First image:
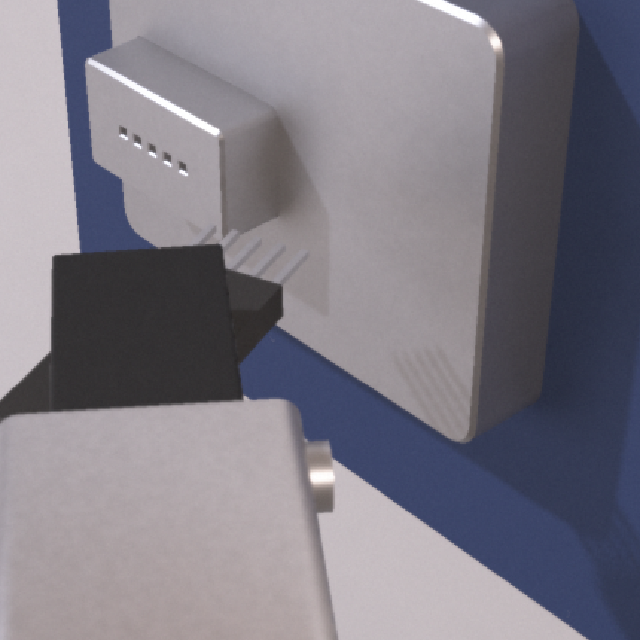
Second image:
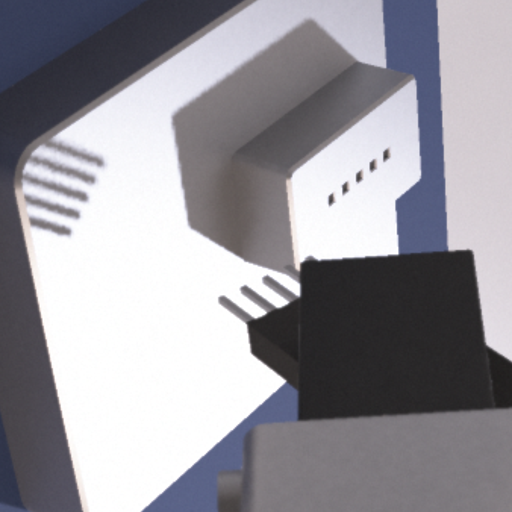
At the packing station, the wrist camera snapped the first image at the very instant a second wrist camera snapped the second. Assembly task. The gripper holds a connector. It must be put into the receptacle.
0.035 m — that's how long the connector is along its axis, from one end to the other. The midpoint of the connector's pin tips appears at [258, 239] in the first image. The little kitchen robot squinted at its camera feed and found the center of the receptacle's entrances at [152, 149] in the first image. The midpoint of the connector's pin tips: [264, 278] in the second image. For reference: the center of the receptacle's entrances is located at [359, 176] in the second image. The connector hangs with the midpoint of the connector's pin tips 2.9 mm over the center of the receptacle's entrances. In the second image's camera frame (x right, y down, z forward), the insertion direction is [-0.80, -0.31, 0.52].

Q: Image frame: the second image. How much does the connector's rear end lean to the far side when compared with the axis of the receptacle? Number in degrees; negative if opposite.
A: -17
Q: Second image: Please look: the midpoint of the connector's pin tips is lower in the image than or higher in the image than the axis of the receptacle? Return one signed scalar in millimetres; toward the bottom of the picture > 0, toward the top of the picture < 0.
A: 12.5
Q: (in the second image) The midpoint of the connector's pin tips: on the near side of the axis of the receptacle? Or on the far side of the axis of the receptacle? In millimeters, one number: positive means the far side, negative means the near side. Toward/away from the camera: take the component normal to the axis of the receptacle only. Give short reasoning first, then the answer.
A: The second image: leading end at [264, 278], receptacle at [359, 176]
The first image: leading end at [258, 239], receptacle at [152, 149]
Let g be the gap along the axis, d the offset away from the second image's camera, and s the offset downward in the second image
s ≈ 12.5 mm
In the second image it looks -6.1 mm out along the axis: 0.86 g + 0.51 d - 0.02 s = -6.1
In the first image it looks 12.1 mm across the axis (down is positive): -0.96 d - 0.28 s = 12.1
Solving: g = 2.8 mm, d = -16.2 mm
Final answer: -16.2
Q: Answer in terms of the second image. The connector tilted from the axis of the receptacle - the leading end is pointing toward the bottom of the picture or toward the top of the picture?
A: up
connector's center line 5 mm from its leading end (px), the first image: [232, 267]
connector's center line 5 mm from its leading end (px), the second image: [293, 299]
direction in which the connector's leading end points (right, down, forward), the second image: [-0.54, -0.45, 0.71]
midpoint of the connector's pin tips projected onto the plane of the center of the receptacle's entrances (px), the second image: [241, 271]
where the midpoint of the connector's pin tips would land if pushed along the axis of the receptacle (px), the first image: [281, 228]
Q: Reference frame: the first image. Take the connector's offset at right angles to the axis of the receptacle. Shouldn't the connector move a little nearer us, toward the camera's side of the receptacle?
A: No
